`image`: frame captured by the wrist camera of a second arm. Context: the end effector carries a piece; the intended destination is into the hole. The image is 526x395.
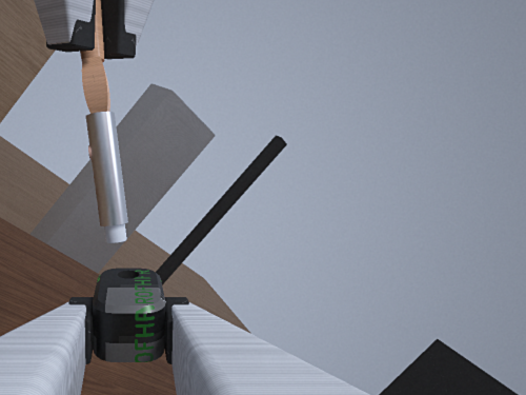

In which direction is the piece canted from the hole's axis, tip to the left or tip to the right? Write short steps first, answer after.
Tip at (116, 241)
50 mm back along its center line: (95, 76)
If it were straight, that would be at (115, 69)
The difference has a component of 21.7 px to the left
At about 3.46 px/mm, that's 21.7 / 3.46 = 6.3 mm
Its back end leans asin(6.3 / 50) = 7° that way, so its tip points to the right
Answer: Right

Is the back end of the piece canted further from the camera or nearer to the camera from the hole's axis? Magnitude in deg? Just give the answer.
8 deg further
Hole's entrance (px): (128, 274)
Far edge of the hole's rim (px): (128, 270)
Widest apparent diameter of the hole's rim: 22 px
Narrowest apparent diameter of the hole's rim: 8 px
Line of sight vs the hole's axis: 68 deg
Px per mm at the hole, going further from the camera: 1.2
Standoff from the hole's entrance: 11.7 mm
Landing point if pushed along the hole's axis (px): (116, 276)
